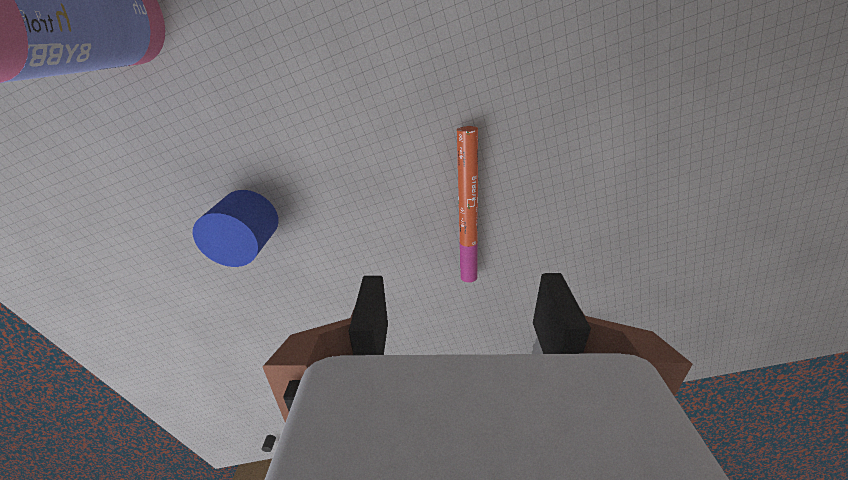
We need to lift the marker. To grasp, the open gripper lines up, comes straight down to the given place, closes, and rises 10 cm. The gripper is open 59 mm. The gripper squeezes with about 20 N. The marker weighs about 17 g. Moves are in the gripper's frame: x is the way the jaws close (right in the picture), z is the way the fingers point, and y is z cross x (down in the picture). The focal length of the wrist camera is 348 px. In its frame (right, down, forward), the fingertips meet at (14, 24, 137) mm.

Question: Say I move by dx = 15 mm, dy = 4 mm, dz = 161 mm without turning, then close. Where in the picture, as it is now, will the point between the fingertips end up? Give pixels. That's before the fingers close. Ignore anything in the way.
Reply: (464, 167)

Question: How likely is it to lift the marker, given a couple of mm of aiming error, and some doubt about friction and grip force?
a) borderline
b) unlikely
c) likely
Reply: a

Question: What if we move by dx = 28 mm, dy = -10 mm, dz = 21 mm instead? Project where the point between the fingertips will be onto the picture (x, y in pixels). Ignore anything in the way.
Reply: (523, 248)

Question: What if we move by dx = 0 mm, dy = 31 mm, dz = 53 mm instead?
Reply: (452, 278)
